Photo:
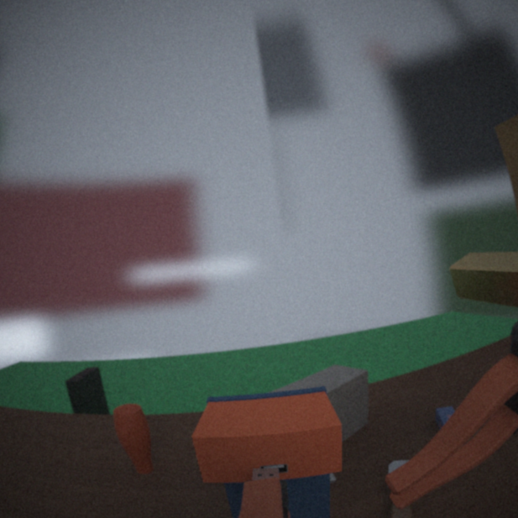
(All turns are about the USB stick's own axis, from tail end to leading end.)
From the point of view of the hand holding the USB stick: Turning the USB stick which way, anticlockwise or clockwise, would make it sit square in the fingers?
Anticlockwise
